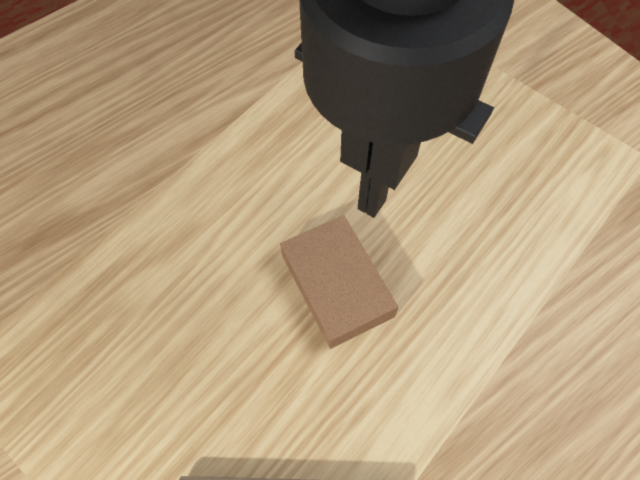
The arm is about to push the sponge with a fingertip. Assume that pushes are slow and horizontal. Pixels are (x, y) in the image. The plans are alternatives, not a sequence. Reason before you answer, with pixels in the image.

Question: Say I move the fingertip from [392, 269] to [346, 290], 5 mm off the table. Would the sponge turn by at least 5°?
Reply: Center of mass: [337, 280]
Looking along the push, its line passes 9 mm left of the center of mass.
Pushing on the left turns it clockwise.
Answer: Yes

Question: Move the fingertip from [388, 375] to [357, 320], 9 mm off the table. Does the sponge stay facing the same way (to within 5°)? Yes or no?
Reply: Center of mass: [337, 280]
The line of the push goes through the center of mass.
That leaves almost no lever to turn it.
Answer: Yes
